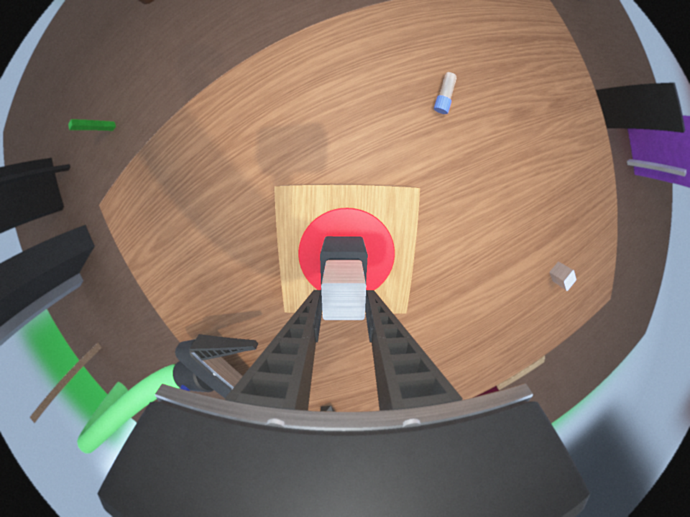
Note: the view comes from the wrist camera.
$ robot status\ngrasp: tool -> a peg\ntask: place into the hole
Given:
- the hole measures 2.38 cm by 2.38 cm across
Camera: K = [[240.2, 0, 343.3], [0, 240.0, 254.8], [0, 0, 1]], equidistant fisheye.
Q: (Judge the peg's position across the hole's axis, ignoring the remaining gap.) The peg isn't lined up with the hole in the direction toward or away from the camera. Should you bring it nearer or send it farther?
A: Farther
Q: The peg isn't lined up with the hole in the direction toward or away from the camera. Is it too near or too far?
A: Too near
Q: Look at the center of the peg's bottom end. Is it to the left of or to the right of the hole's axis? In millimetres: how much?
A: right, 0.1 mm
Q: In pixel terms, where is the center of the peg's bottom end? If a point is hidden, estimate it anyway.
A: [343, 276]
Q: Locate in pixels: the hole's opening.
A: [343, 273]
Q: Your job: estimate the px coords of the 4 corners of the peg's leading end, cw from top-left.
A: [325, 260], [361, 260], [360, 292], [326, 292]
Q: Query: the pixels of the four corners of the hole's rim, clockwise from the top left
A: [327, 259], [360, 259], [358, 288], [328, 287]
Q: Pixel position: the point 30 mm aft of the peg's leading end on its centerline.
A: [343, 300]
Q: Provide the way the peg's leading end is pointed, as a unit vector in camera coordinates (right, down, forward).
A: [0.00, -0.34, 0.94]
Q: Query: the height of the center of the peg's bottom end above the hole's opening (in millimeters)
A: 23.4 mm
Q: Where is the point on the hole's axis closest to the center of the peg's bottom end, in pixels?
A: [343, 288]
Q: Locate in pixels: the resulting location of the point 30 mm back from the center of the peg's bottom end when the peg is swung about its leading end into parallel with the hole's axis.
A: [343, 300]
